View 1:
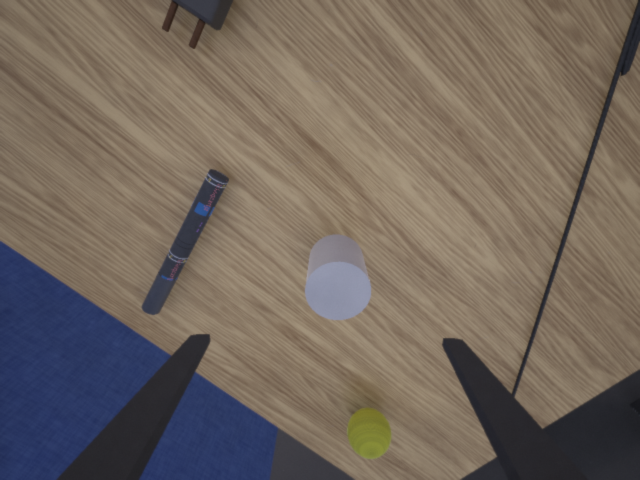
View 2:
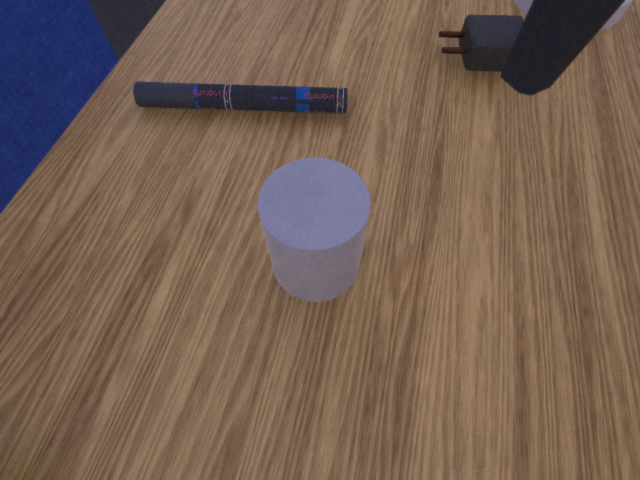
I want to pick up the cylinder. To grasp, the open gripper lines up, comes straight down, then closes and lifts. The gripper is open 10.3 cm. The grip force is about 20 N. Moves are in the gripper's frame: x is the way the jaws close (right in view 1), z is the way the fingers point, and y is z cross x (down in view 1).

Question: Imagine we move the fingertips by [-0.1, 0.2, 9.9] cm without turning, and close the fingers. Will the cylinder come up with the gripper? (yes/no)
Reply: no
